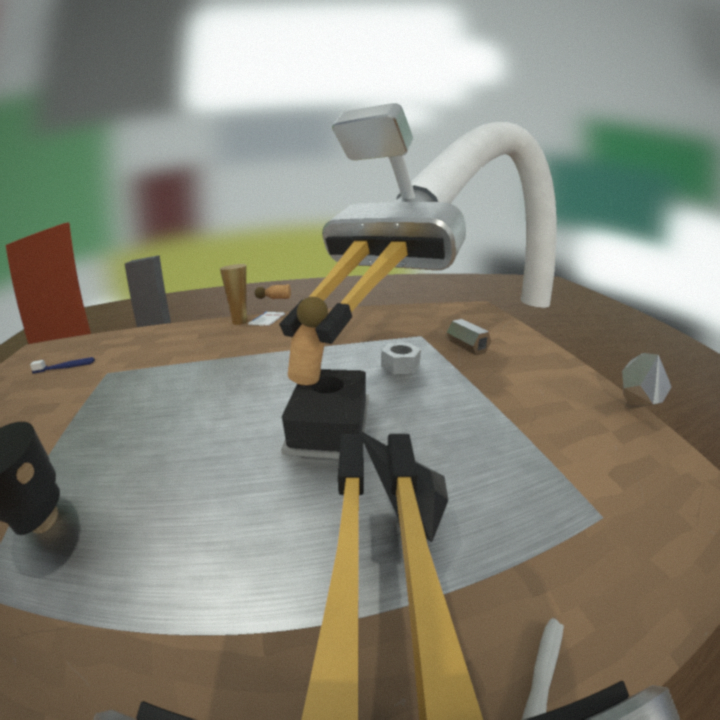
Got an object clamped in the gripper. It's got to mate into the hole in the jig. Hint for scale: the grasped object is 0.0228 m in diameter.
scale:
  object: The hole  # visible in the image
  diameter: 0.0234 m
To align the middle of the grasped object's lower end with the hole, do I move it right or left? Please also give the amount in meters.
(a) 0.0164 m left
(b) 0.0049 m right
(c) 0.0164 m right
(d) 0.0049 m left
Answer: c
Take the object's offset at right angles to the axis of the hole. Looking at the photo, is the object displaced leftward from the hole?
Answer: Yes
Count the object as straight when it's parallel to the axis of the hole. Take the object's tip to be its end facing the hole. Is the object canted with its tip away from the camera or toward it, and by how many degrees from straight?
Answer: Tip away from the camera, 2°
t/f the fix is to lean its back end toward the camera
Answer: false
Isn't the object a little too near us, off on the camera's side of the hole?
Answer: No
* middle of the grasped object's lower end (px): (303, 376)
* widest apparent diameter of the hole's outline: 34 px
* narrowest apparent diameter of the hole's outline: 17 px
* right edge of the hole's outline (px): (343, 383)
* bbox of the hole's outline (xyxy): [310, 376, 344, 393]
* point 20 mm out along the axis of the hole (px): (325, 358)
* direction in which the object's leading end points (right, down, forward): [-0.20, 0.88, 0.44]
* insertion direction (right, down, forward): [0.01, 0.90, 0.44]
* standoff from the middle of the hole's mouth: 0.0029 m
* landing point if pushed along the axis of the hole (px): (303, 380)
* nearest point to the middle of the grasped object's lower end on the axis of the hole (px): (327, 381)
